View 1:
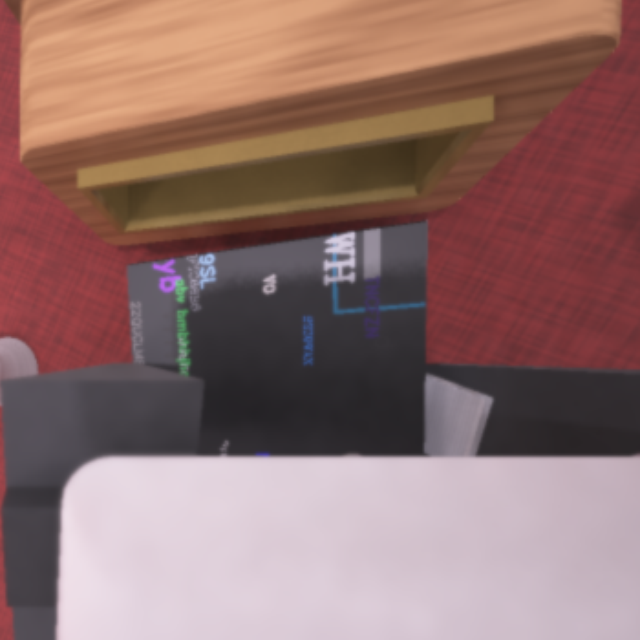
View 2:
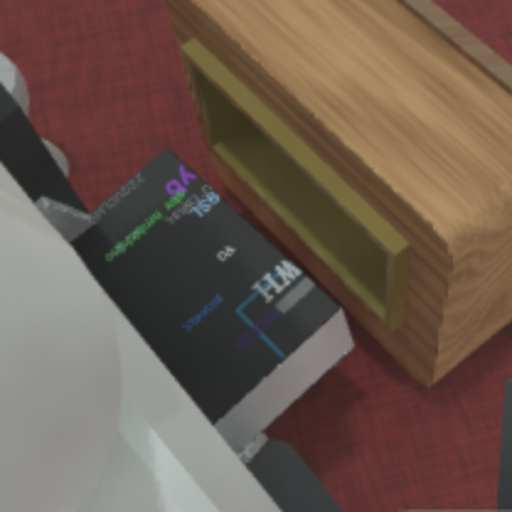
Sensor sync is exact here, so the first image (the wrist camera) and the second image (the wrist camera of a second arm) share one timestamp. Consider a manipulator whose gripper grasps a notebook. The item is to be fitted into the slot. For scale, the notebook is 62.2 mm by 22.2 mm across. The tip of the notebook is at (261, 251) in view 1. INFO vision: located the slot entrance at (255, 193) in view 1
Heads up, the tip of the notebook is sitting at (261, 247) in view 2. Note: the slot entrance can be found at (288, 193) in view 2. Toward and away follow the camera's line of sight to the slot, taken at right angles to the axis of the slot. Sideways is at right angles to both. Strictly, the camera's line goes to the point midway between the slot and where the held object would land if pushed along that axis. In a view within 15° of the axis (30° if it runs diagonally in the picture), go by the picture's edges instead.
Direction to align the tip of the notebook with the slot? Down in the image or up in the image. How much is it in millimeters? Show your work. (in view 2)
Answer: Tip at (261, 247), slot at (288, 193)
Gap along the axis ≈ 10.7 mm
Pushed straight in, it lands at (295, 222)
Its miss has a component of 27.9 px down in the image
Scale that way ≈ 4.32 px/mm
Offset = 27.9 / 4.32 = 6.5 mm
Answer: 6.5 mm up
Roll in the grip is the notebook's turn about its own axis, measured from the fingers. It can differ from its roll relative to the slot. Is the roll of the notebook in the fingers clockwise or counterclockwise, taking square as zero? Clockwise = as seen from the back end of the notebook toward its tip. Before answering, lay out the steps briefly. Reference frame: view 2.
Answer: Across its tip, its midline runs from (183, 174) to (348, 327)
Square in the fingers, that would run from (172, 148) to (348, 342)
So it's rolled about 24° counterclockwise
Answer: Counterclockwise
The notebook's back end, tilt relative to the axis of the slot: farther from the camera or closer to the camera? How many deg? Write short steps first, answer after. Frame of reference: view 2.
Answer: If it were straight, the notebook would be seen about 75° from end-on
It's seen about 80° from end-on
Its back end leans 80 - 75 = 5° farther from the camera, so its tip points closer to the camera
Answer: 5° farther
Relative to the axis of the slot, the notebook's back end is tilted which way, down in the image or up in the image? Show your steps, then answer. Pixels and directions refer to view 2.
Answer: Tip at (261, 247)
30 mm back along its center line: (168, 330)
If it were straight, that would be at (160, 319)
The difference has a component of 12.9 px down in the image
At about 4.36 px/mm, that's 12.9 / 4.36 = 3.0 mm
Its back end leans asin(3.0 / 30) = 6° that way, so its tip points up in the image
Answer: Down
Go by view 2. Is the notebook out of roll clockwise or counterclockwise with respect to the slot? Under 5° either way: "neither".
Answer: neither
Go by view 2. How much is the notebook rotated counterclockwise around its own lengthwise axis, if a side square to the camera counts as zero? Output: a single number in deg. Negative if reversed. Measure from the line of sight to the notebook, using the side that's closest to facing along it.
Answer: 32
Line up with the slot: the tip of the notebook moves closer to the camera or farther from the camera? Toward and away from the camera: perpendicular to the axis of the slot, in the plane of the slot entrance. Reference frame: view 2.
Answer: Closer
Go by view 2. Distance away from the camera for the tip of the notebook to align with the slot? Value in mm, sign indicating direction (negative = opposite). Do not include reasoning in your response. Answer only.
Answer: -7.6
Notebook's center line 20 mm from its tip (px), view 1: (263, 333)
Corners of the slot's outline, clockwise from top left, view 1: (95, 191), (462, 133), (414, 194), (127, 229)
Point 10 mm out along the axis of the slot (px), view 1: (254, 237)
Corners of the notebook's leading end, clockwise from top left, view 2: (167, 146), (340, 306), (354, 347), (197, 199)
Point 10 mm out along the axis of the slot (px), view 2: (254, 217)
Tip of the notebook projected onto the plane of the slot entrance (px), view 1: (262, 207)
